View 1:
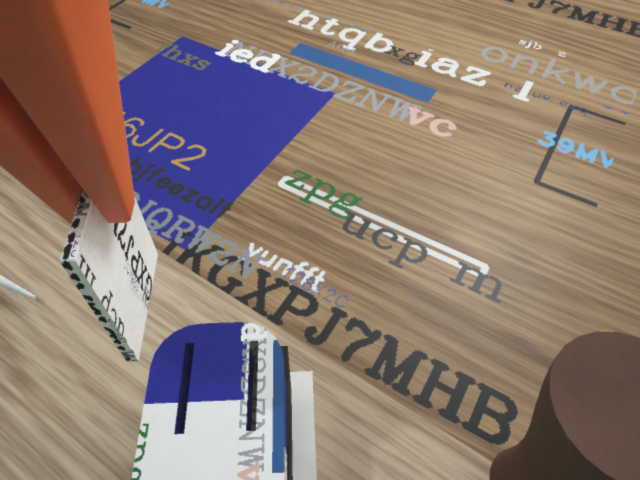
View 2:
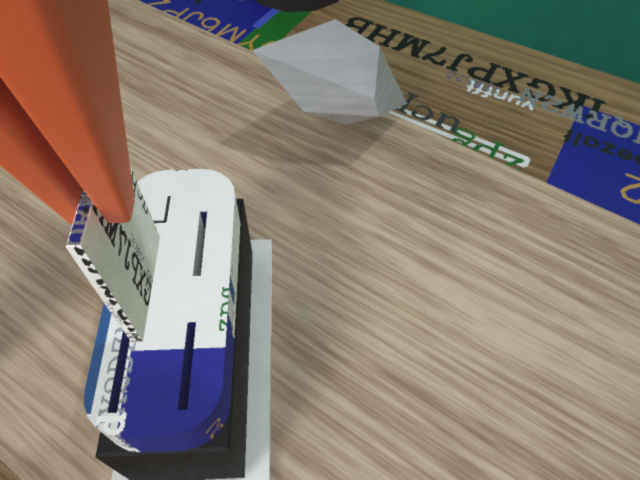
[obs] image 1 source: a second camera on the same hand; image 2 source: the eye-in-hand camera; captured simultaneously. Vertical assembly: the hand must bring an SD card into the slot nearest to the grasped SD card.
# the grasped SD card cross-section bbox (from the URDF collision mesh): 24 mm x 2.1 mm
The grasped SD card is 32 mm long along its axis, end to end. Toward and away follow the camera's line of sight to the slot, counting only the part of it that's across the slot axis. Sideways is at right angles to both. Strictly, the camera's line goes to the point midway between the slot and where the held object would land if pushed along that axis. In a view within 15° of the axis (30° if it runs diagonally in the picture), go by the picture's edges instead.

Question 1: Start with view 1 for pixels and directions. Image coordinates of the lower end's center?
(143, 304)
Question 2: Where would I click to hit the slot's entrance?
(184, 386)
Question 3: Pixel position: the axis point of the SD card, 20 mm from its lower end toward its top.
(112, 242)
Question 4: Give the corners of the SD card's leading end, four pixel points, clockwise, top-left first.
(148, 255), (158, 254), (138, 361), (127, 362)
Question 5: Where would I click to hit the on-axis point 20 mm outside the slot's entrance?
(167, 352)
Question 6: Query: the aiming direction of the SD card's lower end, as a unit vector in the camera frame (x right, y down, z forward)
[-0.01, 0.62, 0.79]
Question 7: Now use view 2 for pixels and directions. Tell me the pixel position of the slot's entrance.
(187, 363)
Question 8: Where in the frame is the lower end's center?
(147, 286)
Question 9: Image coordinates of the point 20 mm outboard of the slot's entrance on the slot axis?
(170, 331)
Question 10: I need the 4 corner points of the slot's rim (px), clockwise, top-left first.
(187, 322), (196, 321), (187, 409), (177, 410)
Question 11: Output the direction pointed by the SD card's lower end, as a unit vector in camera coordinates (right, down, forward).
[-0.01, 0.58, 0.81]
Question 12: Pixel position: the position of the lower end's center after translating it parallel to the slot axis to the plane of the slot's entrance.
(187, 364)
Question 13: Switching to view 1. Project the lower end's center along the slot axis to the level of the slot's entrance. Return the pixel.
(184, 385)
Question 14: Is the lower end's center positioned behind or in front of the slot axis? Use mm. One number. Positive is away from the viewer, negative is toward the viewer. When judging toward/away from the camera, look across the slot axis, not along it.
0
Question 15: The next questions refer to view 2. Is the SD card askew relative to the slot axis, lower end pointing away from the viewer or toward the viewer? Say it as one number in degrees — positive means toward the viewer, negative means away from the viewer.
0
